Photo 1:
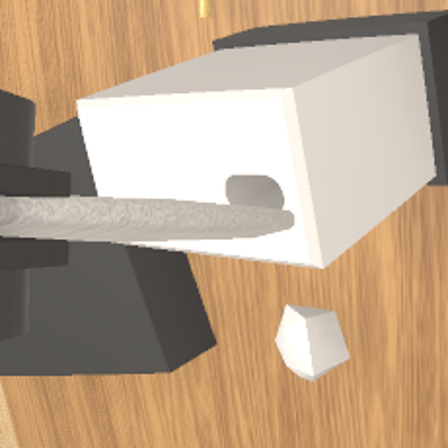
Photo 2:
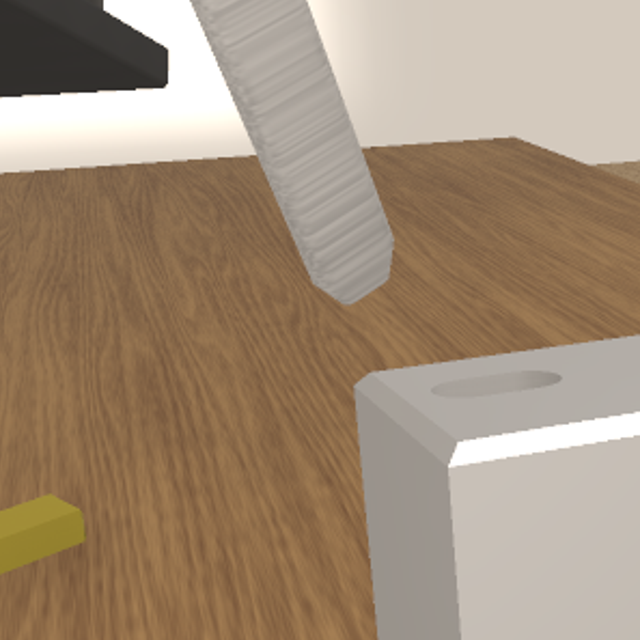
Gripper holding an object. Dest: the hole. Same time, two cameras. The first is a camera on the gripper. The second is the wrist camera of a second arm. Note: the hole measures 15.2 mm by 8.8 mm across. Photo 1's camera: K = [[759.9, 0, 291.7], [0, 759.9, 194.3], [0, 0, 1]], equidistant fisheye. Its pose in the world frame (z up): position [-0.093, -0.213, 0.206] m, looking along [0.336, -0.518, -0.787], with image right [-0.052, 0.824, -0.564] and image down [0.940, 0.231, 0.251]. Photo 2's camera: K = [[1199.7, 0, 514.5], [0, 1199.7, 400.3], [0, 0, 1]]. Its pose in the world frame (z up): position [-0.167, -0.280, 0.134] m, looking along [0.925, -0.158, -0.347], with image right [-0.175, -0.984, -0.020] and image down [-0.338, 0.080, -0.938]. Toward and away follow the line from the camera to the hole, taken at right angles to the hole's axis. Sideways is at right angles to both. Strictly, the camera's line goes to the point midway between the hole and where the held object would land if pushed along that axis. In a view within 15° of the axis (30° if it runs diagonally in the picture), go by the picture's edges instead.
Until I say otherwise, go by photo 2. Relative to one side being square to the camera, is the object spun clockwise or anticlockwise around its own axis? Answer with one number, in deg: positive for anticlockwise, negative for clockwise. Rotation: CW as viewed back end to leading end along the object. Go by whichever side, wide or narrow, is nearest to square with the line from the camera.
21

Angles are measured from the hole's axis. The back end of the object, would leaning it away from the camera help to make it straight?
Yes

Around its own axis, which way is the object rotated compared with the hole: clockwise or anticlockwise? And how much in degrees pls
Anticlockwise, 14°

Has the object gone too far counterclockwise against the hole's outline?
Yes

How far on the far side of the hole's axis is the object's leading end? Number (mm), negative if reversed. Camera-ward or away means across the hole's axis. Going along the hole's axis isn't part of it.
-3.6

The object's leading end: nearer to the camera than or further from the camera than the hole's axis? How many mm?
Nearer, 3.6 mm
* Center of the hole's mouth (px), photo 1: (253, 194)
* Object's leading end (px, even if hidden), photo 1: (275, 224)
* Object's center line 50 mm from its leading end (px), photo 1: (153, 221)
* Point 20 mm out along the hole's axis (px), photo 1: (190, 232)
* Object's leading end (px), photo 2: (364, 288)
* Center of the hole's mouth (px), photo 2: (497, 383)
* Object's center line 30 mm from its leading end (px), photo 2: (263, 33)
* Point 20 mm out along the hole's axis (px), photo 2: (485, 205)
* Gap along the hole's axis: 12.4 mm
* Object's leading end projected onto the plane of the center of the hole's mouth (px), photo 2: (375, 400)
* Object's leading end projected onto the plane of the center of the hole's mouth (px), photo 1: (311, 199)

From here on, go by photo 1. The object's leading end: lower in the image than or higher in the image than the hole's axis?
Lower

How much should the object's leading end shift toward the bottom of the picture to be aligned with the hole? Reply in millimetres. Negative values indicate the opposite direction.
-7.0
